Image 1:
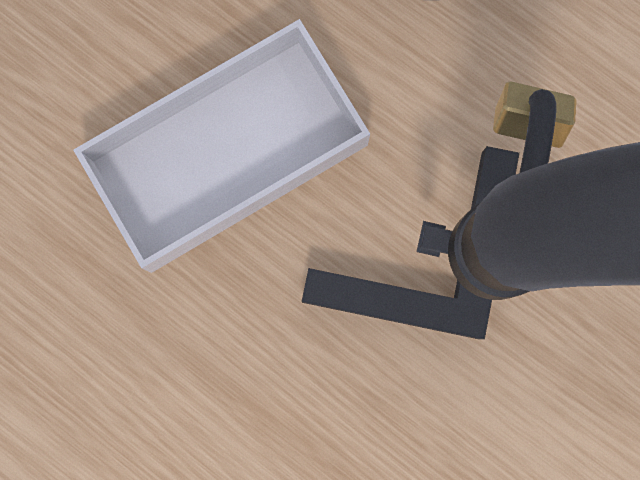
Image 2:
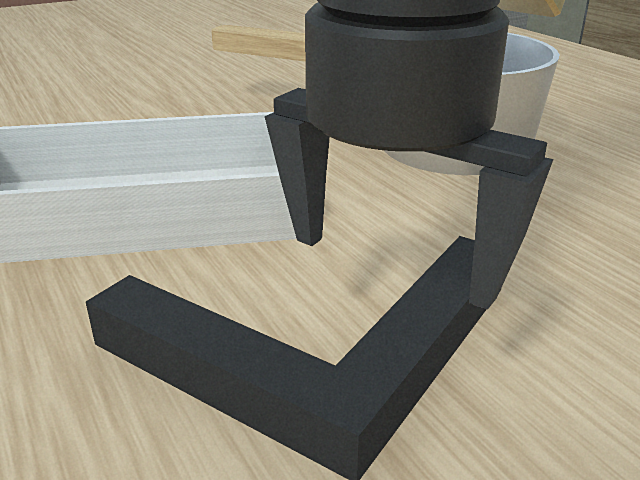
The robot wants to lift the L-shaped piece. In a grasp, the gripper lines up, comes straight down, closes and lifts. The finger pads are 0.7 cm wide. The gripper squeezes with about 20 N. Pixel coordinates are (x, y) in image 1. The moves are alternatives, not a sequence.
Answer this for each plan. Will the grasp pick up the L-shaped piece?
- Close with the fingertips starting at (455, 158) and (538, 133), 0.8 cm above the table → No
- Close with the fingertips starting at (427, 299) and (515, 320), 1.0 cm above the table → No
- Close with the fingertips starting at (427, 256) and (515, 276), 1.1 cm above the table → Yes
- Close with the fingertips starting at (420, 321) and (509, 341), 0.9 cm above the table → No
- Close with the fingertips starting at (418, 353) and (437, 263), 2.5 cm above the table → No
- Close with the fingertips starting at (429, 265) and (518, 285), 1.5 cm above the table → Yes
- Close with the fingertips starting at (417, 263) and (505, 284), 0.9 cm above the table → Yes
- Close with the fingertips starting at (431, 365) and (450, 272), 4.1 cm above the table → No
